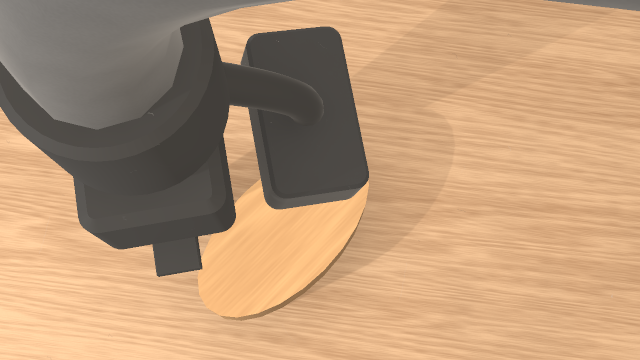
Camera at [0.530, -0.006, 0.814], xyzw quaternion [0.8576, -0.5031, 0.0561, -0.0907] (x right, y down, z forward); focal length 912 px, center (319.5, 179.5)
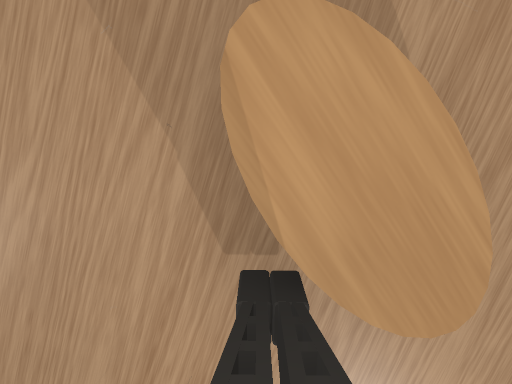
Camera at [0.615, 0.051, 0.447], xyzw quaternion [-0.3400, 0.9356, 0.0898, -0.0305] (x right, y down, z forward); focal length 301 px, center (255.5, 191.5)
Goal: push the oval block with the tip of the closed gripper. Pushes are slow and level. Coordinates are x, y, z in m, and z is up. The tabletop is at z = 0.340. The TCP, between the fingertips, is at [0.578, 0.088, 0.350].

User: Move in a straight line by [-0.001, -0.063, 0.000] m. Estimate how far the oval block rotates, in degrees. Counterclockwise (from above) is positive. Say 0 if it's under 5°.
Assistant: 43

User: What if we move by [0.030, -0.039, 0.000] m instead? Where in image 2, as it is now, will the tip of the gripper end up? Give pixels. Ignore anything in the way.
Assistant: [278, 144]

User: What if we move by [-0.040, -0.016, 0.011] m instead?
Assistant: [398, 346]

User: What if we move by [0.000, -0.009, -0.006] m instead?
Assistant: [284, 262]
